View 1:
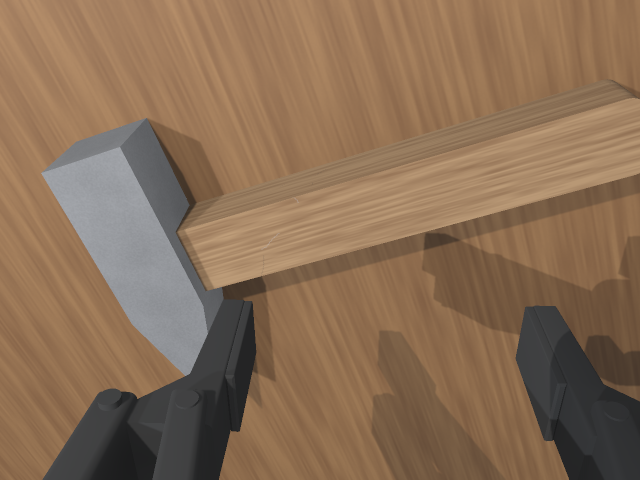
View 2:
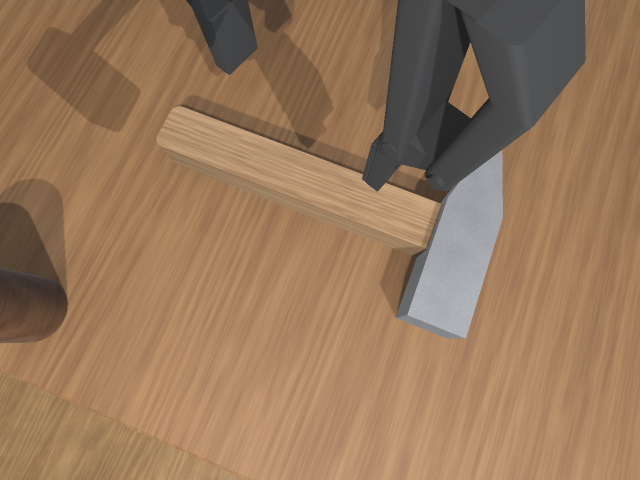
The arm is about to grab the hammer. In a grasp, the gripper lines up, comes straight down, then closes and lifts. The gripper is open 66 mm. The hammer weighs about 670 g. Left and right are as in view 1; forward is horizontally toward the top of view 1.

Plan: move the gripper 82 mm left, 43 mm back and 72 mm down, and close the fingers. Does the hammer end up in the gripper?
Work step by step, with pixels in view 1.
Open fingertips: [79, 297] and [246, 300]
Their height above the table: 18 mm
Way in: clear.
The fingers overlap it by 12 mm from their tips.
Width at the pads: 30 mm
Once gripped, the pads press on it about 10° from head-on.
Weight: about 670 g
Center of mass: [175, 248], 21 mm horizontally from the middle of where it's gripped
The pads can hold that.
Answer: Yes.
